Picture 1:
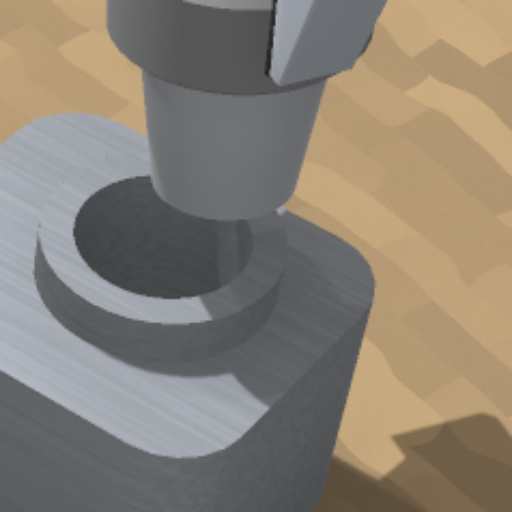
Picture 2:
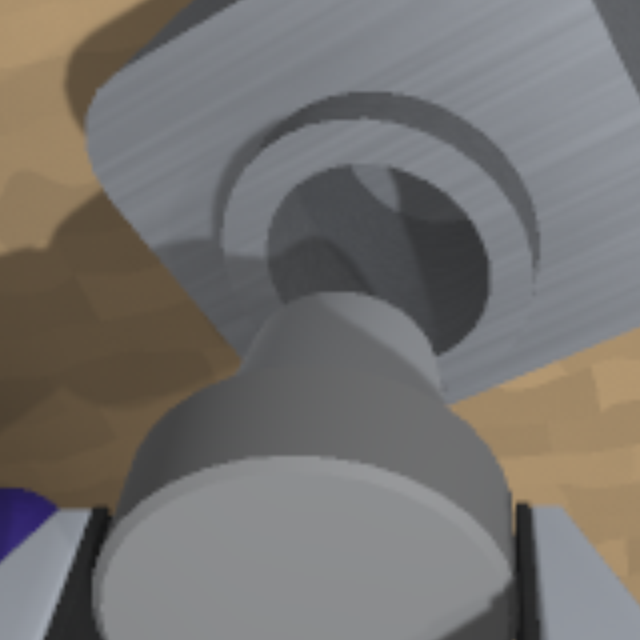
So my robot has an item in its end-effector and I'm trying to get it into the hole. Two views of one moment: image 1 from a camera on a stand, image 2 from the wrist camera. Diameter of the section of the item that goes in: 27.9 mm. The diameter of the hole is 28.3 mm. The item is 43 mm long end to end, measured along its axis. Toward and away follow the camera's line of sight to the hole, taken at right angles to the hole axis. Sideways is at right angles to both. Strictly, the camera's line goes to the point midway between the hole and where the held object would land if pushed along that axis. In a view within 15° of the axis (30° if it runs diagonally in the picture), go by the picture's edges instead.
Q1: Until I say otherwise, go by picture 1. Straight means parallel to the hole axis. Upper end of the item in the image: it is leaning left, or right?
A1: left

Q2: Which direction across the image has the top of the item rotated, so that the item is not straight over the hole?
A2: Left

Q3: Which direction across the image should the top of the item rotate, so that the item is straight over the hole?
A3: Right

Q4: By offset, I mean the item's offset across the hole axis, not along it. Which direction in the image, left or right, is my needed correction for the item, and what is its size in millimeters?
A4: Left, 7.6 mm

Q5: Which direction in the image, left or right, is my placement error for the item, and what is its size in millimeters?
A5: Right, 7.6 mm

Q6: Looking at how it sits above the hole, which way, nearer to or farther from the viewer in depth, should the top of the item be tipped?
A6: Toward the viewer

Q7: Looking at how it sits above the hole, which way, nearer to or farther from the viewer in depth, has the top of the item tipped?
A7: Away from the viewer

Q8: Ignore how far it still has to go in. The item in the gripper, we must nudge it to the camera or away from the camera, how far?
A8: To the camera, 2.1 mm.
